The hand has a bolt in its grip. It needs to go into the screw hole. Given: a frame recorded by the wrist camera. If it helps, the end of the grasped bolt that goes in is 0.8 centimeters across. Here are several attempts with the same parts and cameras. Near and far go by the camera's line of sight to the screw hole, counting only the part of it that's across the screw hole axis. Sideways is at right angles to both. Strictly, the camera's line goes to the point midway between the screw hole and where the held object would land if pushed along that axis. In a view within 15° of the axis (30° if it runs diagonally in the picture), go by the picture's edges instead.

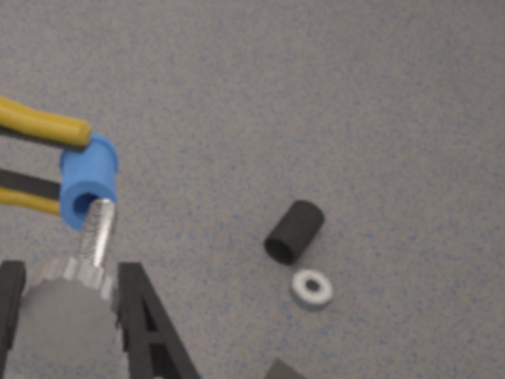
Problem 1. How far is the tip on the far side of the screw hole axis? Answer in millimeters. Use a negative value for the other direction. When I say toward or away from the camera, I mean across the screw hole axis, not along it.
0.0

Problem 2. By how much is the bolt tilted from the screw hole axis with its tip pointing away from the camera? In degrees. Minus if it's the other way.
2

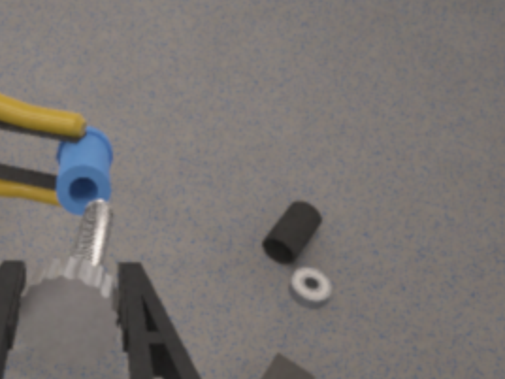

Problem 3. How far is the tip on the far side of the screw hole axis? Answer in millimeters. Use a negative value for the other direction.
0.9

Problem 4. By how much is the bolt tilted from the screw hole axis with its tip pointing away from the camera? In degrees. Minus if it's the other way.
0

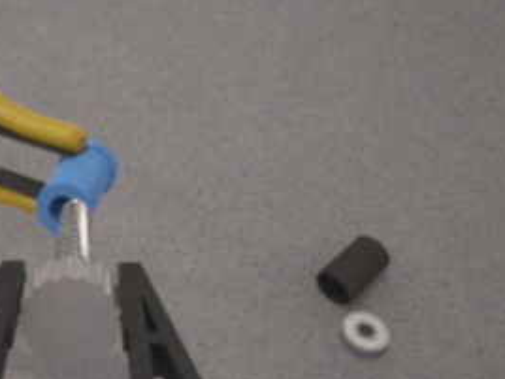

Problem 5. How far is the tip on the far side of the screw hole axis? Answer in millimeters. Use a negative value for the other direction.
-2.0

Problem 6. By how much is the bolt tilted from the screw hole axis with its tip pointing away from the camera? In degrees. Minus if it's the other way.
6

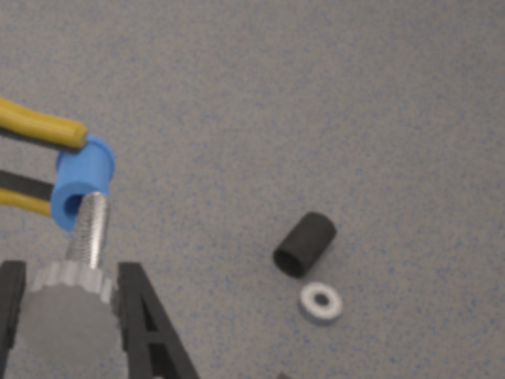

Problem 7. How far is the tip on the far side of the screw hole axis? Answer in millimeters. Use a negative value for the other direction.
-2.2

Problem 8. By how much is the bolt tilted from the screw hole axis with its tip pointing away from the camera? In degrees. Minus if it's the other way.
-3

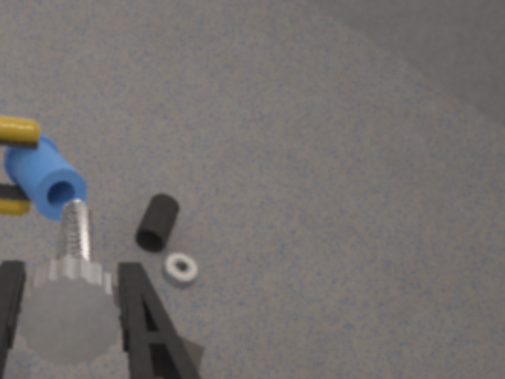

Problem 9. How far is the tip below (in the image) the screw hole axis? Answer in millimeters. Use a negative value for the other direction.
0.0

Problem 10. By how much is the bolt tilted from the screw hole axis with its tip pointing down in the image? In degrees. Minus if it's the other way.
-1

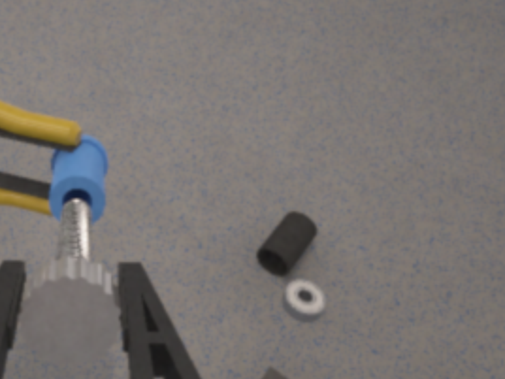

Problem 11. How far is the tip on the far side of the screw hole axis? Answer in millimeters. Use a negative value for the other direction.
0.0

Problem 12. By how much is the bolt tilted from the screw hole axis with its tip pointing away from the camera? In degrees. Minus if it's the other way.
0

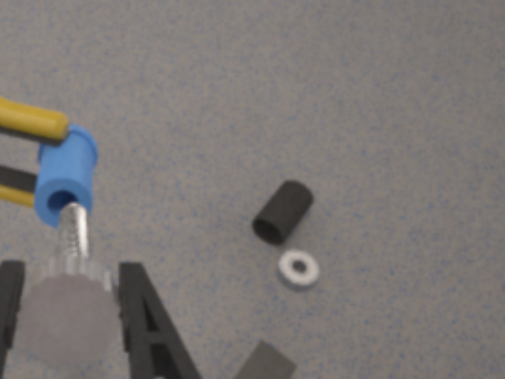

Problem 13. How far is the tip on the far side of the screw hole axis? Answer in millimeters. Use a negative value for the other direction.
3.4

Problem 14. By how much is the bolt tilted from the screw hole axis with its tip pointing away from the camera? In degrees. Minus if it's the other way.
8
